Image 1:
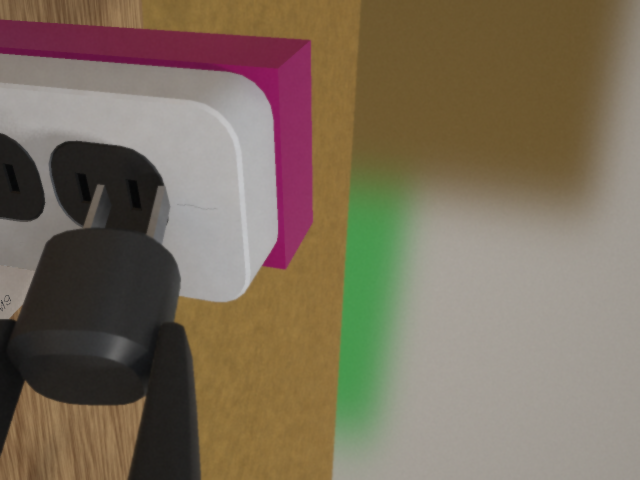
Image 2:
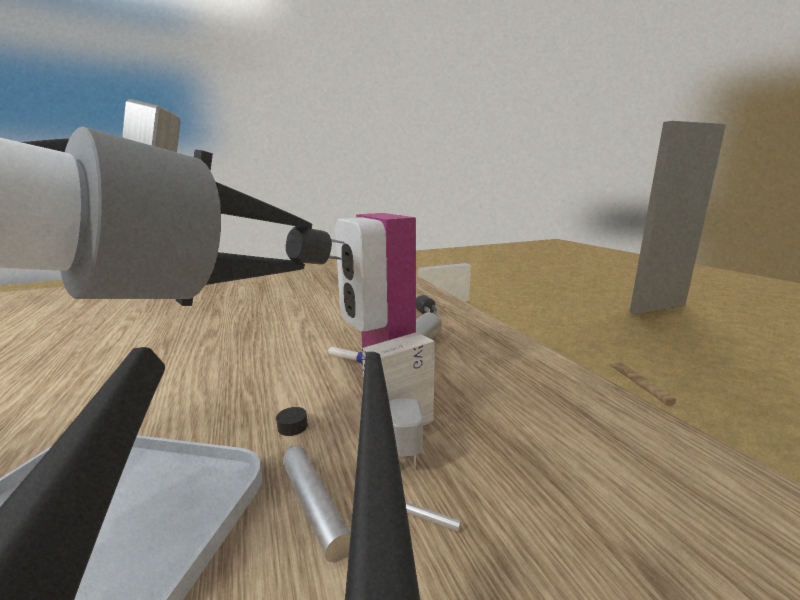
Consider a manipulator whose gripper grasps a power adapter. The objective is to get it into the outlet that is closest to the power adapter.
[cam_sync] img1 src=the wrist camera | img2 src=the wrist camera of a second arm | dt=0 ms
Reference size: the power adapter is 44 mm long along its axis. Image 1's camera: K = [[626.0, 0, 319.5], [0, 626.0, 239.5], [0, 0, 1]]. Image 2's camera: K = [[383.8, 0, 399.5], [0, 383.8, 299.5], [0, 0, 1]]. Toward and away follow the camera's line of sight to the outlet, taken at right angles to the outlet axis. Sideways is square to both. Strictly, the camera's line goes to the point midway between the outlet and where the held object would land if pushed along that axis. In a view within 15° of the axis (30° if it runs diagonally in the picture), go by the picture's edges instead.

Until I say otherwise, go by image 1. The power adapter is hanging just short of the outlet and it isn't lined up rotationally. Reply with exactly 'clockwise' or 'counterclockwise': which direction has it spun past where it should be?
clockwise
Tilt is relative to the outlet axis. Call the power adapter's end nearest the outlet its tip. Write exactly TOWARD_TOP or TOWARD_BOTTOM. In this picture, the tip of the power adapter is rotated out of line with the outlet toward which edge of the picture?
TOWARD_TOP
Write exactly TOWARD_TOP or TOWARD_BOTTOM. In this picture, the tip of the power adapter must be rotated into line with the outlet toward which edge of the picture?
TOWARD_BOTTOM
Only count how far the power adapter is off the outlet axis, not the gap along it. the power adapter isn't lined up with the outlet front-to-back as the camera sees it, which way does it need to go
back, away from the camera
